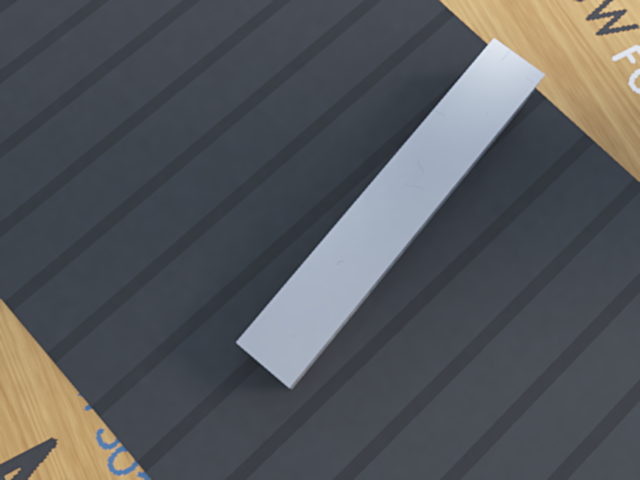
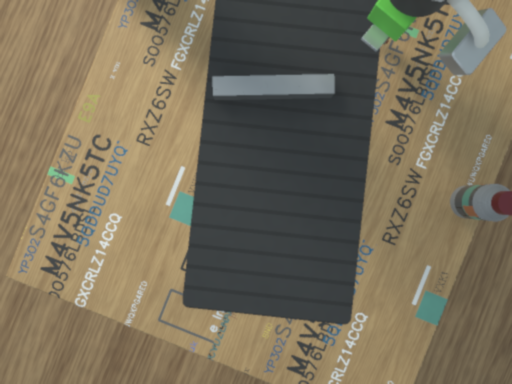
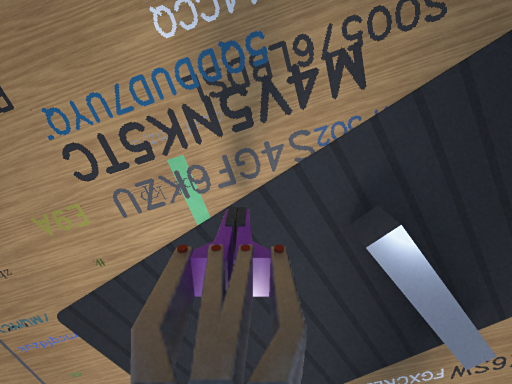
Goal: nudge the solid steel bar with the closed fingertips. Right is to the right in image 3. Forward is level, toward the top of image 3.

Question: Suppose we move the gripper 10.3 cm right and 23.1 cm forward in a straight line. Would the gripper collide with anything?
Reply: Yes.
